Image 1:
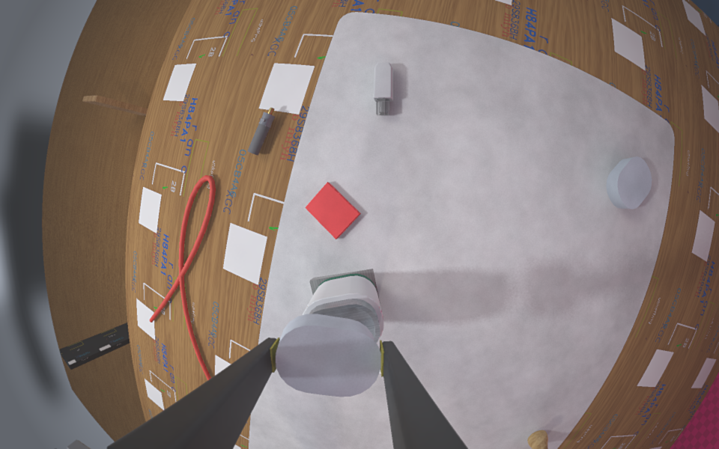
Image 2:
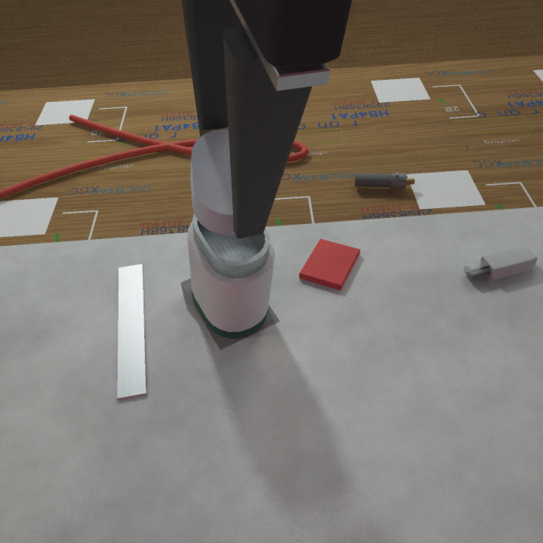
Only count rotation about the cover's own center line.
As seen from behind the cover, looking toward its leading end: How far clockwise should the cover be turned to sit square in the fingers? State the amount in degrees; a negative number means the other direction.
-11

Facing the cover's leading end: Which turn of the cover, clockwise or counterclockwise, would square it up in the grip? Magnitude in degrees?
11 deg clockwise

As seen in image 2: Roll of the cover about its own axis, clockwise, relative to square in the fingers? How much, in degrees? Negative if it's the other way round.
11

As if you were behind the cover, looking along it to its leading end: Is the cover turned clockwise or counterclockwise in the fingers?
clockwise
